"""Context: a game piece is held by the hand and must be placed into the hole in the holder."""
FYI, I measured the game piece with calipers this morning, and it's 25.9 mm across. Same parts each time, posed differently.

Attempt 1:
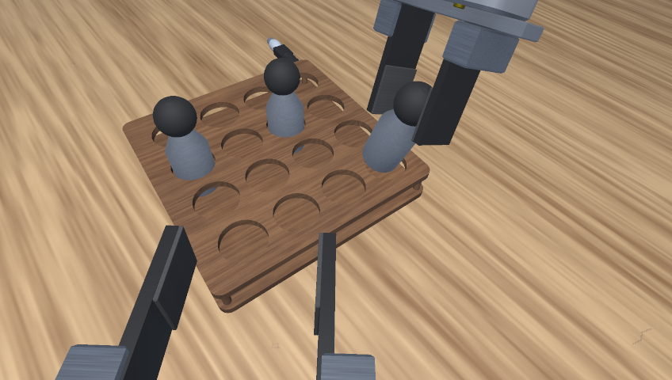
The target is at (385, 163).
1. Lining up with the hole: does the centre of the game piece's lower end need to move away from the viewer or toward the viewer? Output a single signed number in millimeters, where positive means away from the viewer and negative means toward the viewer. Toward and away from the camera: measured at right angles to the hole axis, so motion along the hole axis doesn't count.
-3
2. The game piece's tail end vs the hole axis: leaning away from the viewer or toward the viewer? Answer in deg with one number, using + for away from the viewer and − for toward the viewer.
-13
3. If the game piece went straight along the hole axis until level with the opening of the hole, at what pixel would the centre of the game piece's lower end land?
(380, 159)

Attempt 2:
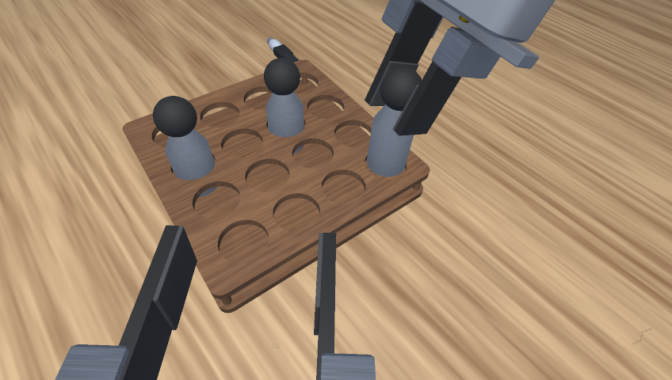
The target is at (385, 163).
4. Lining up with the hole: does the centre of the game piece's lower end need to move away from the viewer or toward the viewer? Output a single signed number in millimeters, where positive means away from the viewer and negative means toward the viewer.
0
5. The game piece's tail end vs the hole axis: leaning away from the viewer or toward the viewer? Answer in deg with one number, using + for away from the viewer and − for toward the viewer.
0
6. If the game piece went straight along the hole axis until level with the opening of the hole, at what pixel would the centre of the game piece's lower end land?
(385, 163)

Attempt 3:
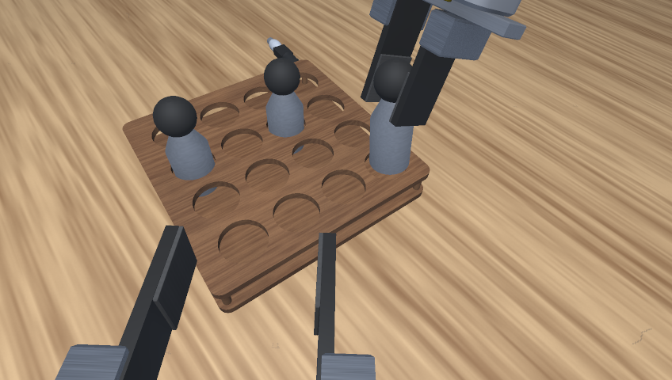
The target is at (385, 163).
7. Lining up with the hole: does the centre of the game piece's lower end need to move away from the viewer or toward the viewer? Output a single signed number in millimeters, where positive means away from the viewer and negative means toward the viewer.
2
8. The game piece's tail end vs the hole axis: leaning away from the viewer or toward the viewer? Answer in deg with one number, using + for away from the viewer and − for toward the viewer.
4
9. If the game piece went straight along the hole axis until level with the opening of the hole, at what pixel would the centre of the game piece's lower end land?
(388, 166)

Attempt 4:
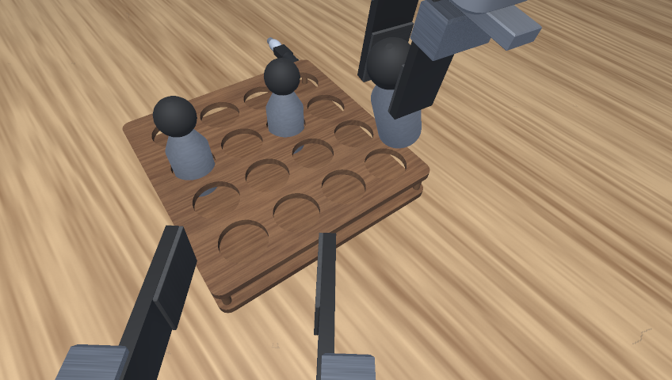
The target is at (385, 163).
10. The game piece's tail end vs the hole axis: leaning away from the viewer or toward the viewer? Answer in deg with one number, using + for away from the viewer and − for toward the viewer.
-19
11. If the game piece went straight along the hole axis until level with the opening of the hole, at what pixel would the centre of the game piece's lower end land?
(391, 164)

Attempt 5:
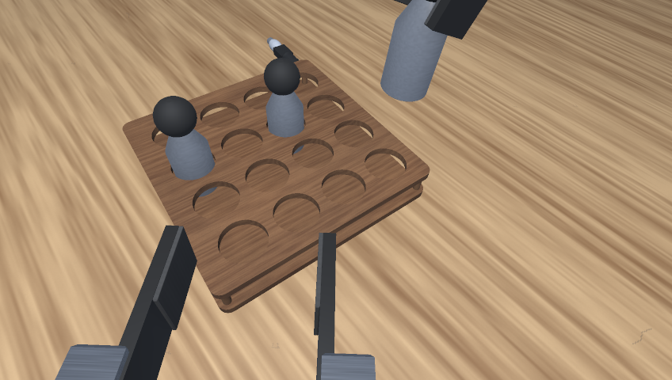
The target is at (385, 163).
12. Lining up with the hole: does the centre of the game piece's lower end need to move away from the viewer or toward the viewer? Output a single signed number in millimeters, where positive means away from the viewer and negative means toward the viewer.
-3
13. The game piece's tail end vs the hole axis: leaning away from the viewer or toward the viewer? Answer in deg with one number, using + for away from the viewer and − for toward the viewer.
1
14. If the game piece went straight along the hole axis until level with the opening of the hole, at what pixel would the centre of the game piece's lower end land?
(387, 160)

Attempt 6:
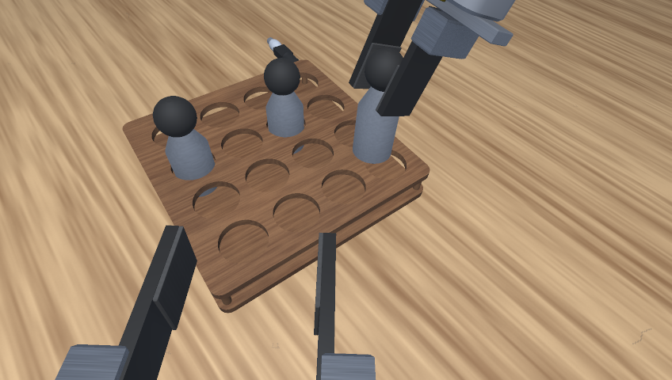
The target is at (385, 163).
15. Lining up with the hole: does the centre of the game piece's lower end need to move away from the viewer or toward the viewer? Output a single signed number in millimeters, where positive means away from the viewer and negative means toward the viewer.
-5
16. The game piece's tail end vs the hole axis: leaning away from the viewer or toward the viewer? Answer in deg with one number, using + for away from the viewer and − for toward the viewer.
5
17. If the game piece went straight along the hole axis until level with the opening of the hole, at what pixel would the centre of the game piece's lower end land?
(370, 155)

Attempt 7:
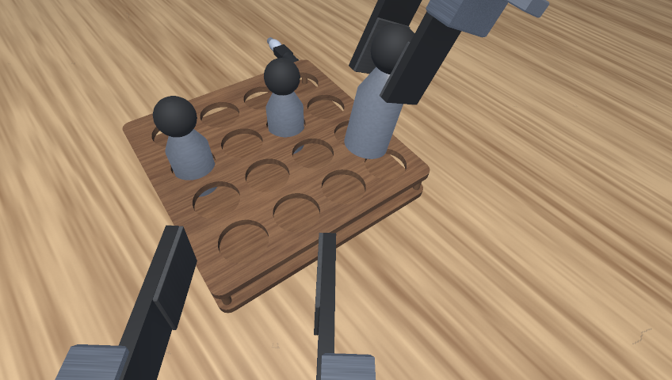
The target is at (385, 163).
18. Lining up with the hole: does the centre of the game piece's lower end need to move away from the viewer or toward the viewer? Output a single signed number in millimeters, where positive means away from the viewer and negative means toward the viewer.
14
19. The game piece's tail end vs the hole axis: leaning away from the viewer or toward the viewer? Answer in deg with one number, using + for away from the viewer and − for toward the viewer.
9
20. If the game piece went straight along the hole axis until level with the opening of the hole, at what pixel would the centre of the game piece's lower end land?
(361, 175)

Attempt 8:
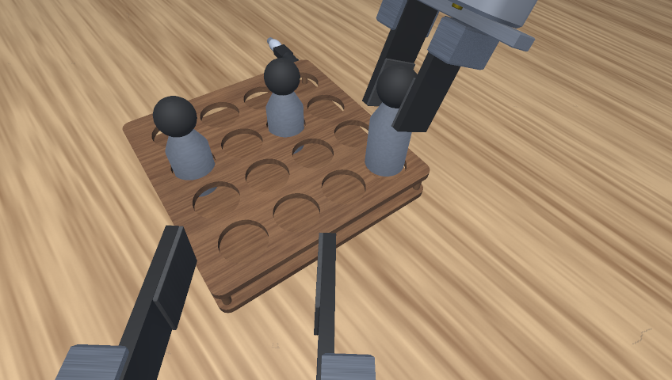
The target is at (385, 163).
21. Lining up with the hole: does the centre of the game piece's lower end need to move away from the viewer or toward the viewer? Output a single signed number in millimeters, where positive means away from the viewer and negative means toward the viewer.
2
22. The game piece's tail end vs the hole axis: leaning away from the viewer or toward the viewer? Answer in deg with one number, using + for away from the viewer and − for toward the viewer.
1
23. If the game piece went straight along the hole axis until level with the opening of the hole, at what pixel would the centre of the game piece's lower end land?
(383, 165)
